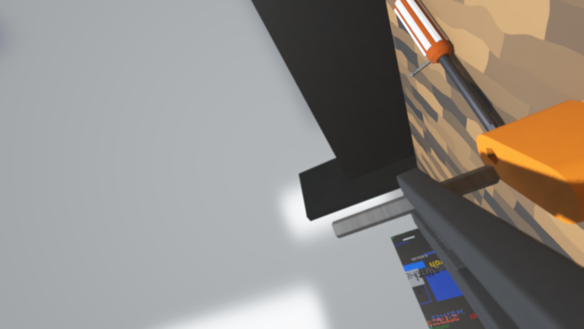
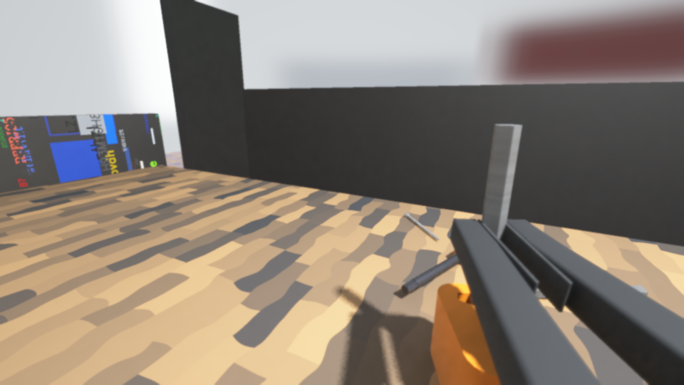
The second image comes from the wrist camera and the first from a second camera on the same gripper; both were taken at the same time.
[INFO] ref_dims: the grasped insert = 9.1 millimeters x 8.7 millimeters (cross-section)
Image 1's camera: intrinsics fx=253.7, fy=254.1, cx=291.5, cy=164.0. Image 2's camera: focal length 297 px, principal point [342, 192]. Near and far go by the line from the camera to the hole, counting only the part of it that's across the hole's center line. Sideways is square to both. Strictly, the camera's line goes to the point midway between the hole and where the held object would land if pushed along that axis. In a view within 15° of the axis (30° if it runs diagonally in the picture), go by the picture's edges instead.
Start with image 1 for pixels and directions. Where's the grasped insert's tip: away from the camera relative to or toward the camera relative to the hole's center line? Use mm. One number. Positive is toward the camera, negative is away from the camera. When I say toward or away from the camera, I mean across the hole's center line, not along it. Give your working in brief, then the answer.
Image 1: tip at [493, 173], hole at [492, 155]
Image 2: tip at [481, 302], hole at [466, 297]
Let g be the gap along the axis, d the offset away from image 1's camera, and s the offset downward in image 1
s ≈ 7.7 mm
In image 1 it looks 2.8 mm out along the axis: 0.93 g + 0.37 d - 0.01 s = 2.8
In image 2 it looks 6.0 mm across the axis (right is positive): -0.86 d - 0.52 s = 6.0
Solving: g = 7.7 mm, d = -11.6 mm
Answer: 11.6
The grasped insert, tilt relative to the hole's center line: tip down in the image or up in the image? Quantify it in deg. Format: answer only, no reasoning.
0 degrees
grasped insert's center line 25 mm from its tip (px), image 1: [435, 194]
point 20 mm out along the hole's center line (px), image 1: [449, 171]
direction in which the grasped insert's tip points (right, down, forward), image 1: [0.88, -0.40, -0.26]
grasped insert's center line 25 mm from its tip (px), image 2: [488, 251]
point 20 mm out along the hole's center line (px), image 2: [472, 261]
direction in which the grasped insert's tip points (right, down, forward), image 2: [0.00, 0.96, 0.28]
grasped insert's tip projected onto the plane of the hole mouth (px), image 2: [478, 317]
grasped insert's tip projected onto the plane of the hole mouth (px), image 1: [512, 166]
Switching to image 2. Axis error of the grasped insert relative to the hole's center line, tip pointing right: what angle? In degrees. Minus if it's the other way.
1
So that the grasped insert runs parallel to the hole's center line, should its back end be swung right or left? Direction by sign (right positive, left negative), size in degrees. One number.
1
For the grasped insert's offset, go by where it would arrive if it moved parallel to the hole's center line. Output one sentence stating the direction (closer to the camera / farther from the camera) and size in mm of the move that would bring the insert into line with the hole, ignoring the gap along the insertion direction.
Move it 12.5 mm farther from the camera.
